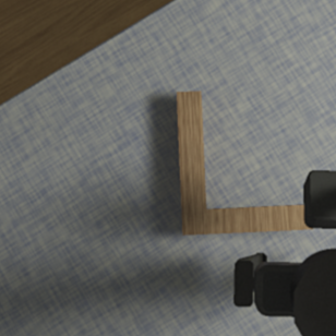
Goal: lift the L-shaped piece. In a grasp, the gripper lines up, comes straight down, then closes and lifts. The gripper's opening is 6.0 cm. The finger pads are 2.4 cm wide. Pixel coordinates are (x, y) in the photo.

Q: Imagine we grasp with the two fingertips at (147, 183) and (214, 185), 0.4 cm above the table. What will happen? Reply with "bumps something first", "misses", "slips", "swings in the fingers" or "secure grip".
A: secure grip
